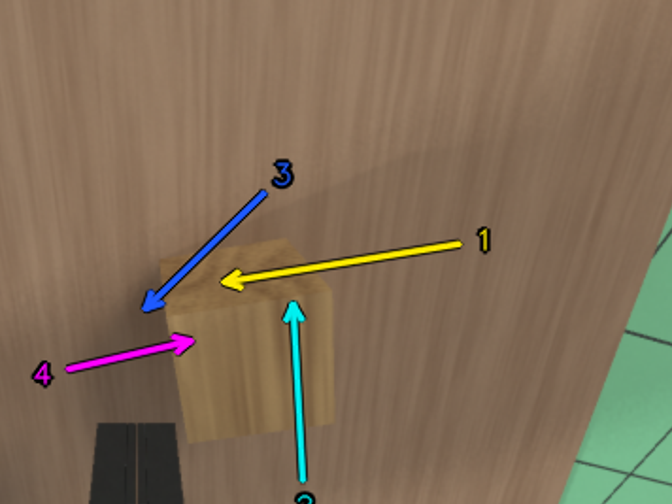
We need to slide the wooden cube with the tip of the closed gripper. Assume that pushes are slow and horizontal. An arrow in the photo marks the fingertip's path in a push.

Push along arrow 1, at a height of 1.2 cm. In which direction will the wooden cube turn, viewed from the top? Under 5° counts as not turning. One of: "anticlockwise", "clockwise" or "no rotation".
anticlockwise
